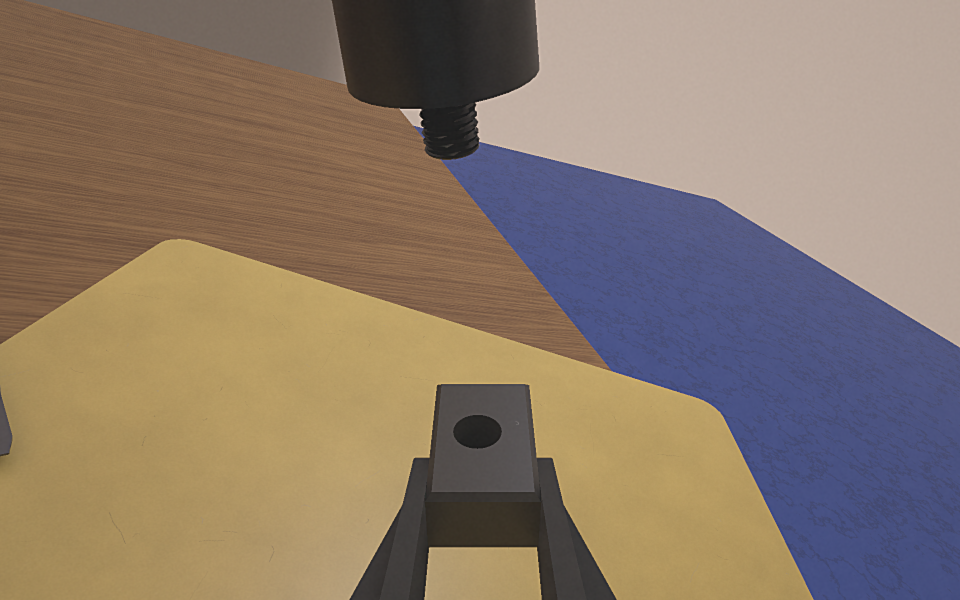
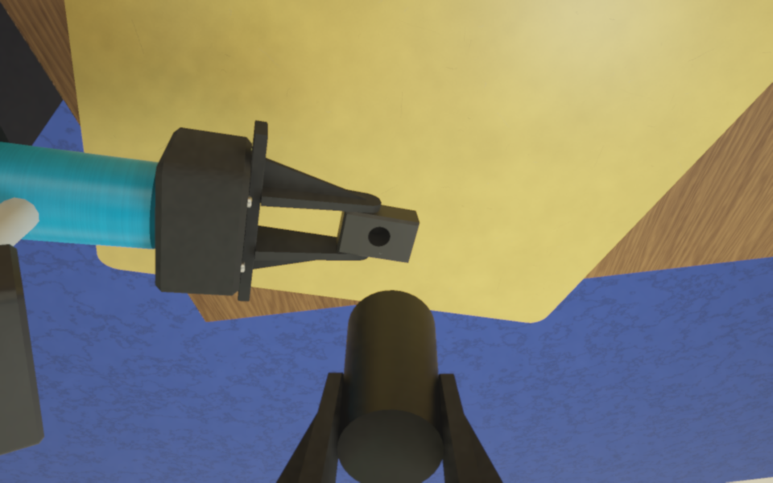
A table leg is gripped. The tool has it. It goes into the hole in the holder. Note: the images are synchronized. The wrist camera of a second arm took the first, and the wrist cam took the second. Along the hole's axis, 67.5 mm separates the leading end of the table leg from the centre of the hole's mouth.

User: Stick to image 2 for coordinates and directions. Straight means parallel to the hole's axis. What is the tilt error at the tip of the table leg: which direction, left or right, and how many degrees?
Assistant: Right, 5°

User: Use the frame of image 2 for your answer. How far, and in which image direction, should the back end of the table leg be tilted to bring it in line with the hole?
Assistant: 5° to the right

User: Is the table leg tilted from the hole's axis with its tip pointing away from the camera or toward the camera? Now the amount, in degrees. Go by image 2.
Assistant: Away, 7 degrees

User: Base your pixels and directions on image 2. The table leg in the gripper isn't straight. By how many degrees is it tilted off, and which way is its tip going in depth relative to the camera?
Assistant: 7°, tip away from the camera

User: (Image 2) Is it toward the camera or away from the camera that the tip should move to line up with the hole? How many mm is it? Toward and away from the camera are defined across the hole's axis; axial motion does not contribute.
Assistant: Away, 4.1 mm

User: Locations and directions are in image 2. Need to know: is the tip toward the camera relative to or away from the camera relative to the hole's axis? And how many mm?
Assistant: Toward, 4.1 mm

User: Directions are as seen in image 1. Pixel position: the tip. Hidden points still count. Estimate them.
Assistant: (452, 148)

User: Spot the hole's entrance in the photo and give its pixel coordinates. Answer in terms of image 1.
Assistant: (477, 431)

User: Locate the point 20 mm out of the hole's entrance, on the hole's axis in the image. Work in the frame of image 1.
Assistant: (477, 362)

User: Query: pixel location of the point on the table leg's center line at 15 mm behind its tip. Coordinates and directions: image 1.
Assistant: (441, 61)

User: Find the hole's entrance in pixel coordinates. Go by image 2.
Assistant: (379, 236)

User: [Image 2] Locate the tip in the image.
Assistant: (391, 310)

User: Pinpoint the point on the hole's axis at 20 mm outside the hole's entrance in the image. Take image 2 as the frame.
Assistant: (382, 256)

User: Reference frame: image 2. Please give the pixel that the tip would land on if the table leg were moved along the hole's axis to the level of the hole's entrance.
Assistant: (379, 229)

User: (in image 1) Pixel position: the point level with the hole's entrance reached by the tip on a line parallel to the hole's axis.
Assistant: (459, 433)

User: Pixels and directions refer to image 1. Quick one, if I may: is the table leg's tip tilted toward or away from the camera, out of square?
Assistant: Away

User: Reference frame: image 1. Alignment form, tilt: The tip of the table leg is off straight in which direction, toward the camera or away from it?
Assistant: The tip is off straight by 7° away from the camera.

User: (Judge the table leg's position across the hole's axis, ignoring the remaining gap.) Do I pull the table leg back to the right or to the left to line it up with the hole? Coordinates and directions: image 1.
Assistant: right

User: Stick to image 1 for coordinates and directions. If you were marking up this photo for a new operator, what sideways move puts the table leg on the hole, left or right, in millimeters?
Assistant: Right, 4.1 mm
